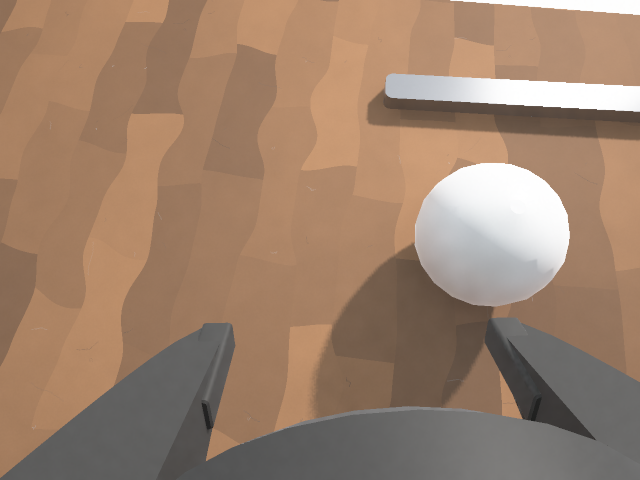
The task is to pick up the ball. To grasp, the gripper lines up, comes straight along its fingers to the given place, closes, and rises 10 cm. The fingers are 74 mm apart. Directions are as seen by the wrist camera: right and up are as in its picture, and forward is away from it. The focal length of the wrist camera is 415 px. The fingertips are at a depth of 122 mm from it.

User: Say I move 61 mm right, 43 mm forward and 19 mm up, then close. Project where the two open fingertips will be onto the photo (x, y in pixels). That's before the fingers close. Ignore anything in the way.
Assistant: (408, 261) and (595, 257)

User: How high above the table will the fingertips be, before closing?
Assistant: 47 mm

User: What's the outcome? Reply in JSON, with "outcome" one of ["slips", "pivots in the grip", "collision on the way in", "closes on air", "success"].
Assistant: {"outcome": "slips"}

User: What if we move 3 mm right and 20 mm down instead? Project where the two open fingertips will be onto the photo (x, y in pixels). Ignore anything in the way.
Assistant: (245, 401) and (497, 397)

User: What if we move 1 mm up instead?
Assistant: (234, 330) and (485, 325)

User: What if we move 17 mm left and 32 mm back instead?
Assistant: (125, 368) and (466, 362)

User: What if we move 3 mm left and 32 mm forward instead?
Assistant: (242, 315) and (441, 311)
